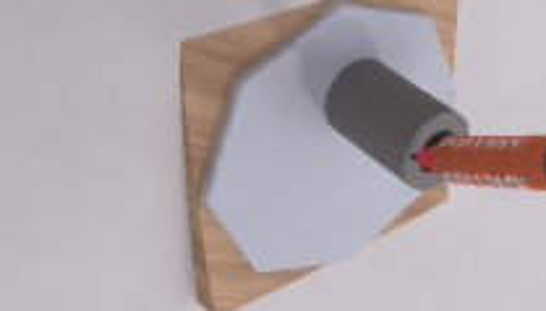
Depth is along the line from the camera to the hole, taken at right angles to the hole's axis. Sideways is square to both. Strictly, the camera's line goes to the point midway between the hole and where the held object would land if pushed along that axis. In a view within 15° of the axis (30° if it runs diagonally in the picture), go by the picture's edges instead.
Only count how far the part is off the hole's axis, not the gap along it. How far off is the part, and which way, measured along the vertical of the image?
4.1 mm toward the bottom
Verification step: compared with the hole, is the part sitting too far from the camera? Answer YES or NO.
NO
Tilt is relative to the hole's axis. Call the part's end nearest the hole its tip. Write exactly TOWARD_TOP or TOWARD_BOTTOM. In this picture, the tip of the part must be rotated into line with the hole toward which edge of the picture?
TOWARD_TOP
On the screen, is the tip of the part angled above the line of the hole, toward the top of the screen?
No
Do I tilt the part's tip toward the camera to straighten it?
Yes.
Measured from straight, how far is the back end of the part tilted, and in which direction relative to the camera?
31°, toward the camera
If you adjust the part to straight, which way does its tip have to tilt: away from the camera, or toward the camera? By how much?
Toward the camera, 31 degrees
